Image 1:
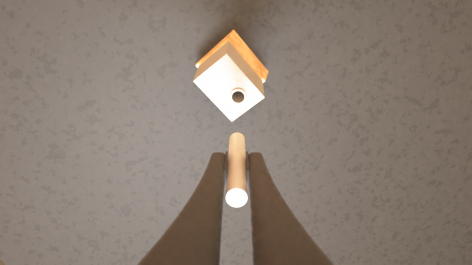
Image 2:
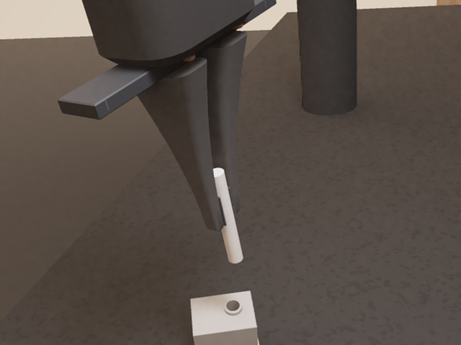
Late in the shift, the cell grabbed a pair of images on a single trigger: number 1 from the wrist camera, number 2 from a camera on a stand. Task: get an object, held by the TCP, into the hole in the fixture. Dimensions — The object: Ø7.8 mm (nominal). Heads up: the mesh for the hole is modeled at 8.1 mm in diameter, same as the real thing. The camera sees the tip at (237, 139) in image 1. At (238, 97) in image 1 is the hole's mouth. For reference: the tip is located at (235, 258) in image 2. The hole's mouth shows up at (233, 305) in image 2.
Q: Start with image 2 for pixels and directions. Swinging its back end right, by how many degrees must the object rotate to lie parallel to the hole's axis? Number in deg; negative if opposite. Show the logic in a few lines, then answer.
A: Tip at (235, 258)
50 mm back along its center line: (217, 180)
If it were straight, that would be at (228, 184)
The difference has a component of 10.6 px left
At about 2.09 px/mm, that's 10.6 / 2.09 = 5.1 mm
Its back end leans asin(5.1 / 50) = 6° that way, so its tip points right
Answer: 6
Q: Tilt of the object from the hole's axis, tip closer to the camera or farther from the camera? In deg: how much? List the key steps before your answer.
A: Tip at (235, 258)
50 mm back along its center line: (217, 180)
If it were straight, that would be at (228, 184)
The difference has a component of 6.1 px farther from the camera
At about 1.28 px/mm, that's 6.1 / 1.28 = 4.8 mm
Its back end leans asin(4.8 / 50) = 6° that way, so its tip points closer to the camera
Answer: 6 deg closer
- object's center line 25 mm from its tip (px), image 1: (236, 161)
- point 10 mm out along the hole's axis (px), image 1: (237, 104)
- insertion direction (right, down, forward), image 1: [0.01, -0.49, 0.87]
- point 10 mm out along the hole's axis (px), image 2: (231, 294)
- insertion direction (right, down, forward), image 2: [0.07, 0.80, 0.60]
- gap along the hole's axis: 41.7 mm
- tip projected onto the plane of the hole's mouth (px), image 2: (240, 309)
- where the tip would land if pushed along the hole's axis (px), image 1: (238, 104)
